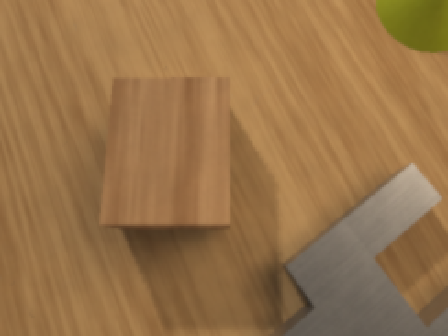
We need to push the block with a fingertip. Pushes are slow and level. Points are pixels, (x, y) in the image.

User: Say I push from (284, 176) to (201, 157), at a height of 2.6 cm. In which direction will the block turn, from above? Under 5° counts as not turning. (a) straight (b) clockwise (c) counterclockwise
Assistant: a

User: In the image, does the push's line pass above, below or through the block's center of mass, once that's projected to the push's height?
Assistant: Through it

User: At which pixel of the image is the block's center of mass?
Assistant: (173, 155)

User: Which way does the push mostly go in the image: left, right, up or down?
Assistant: left
